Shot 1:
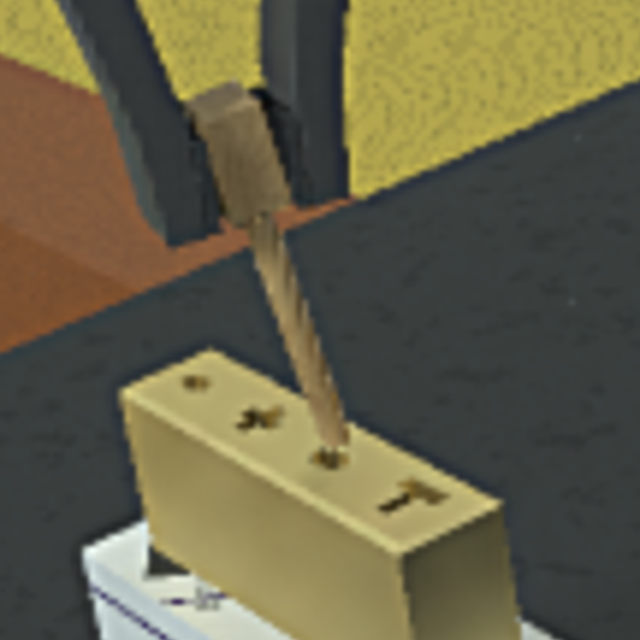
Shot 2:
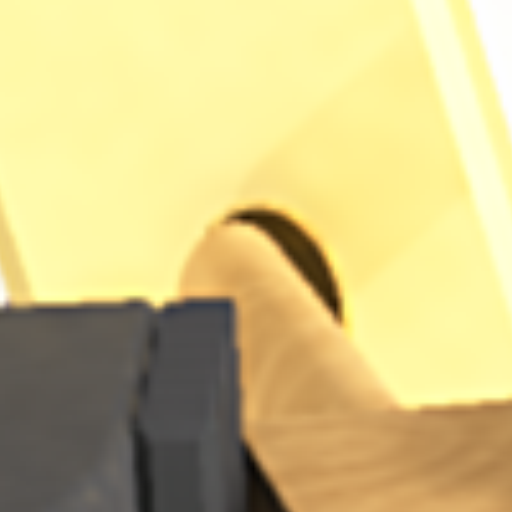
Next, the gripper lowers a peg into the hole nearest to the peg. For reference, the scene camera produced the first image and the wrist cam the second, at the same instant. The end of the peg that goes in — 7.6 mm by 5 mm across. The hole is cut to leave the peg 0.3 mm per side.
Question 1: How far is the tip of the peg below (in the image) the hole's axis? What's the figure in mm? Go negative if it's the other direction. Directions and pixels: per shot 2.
-0.3
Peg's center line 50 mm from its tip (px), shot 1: (246, 187)
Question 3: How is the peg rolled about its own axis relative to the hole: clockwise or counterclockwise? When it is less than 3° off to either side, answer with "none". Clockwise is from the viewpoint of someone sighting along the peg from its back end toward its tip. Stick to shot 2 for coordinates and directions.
Clockwise
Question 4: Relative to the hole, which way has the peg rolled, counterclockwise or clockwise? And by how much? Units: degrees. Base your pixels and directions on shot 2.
Clockwise, 14.6°
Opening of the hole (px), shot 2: (273, 304)
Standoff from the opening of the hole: 3.8 mm
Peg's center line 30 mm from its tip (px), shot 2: (340, 465)
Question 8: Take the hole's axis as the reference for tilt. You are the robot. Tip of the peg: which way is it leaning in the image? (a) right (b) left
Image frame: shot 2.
b
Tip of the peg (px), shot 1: (335, 436)
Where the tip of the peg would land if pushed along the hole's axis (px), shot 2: (239, 297)
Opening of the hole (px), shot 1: (330, 457)
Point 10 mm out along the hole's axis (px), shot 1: (321, 406)
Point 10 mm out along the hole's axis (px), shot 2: (266, 358)
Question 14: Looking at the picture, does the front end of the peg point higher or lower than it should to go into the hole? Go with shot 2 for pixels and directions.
lower
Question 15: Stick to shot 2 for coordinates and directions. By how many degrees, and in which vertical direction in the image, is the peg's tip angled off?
2.4° down
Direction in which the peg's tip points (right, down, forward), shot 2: [-0.12, -0.29, 0.95]
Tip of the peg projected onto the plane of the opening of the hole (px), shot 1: (339, 456)
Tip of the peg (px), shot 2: (236, 316)
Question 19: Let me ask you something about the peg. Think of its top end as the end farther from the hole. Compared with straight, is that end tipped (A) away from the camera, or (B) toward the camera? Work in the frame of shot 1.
B
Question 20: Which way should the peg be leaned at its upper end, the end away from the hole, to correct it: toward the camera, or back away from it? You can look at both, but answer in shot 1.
Back away from it
